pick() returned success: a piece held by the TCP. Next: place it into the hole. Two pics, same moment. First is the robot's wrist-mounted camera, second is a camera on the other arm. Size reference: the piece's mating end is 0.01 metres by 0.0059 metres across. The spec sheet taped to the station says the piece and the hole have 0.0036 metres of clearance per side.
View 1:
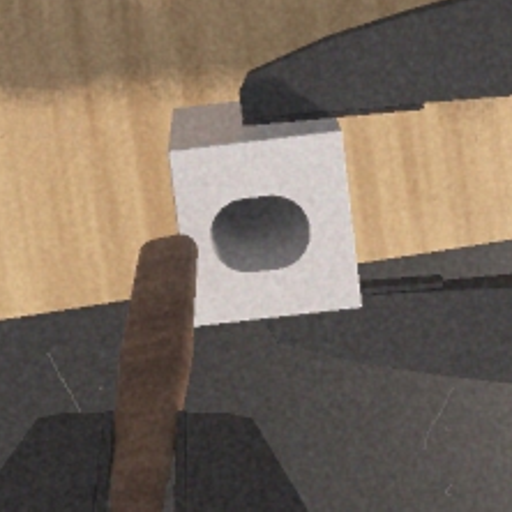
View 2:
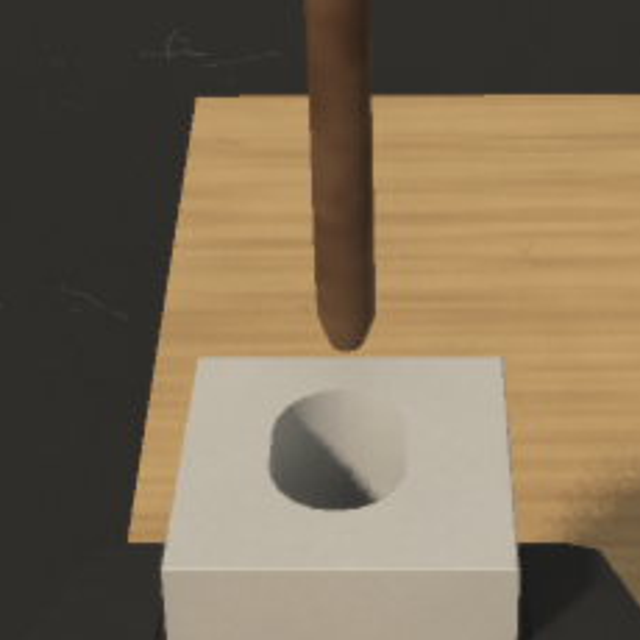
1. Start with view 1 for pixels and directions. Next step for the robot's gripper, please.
Turn the piece 6 deg clockwise, as seen from its rear end. Move the piece 16 mm right. Then slide it straight in.
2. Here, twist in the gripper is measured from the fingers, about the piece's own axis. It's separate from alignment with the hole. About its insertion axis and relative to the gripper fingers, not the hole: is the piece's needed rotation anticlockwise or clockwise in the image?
clockwise
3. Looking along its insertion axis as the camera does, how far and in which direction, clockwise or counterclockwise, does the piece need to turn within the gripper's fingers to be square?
It needs to turn 13° clockwise in the fingers.
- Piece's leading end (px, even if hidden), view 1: [169, 246]
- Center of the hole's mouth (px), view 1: [260, 234]
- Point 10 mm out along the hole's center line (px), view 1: [262, 251]
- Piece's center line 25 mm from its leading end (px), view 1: [163, 295]
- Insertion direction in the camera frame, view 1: [0.01, -0.10, 0.99]
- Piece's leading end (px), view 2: [346, 333]
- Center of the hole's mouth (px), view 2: [339, 447]
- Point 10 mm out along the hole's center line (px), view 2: [337, 362]
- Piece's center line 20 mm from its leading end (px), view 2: [341, 165]
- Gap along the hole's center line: 2 mm
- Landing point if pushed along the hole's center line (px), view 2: [346, 346]
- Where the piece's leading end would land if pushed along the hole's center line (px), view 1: [169, 243]
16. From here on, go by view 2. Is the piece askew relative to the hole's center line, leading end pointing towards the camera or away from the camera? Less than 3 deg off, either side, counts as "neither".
neither
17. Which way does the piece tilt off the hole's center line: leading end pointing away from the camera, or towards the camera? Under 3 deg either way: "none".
none
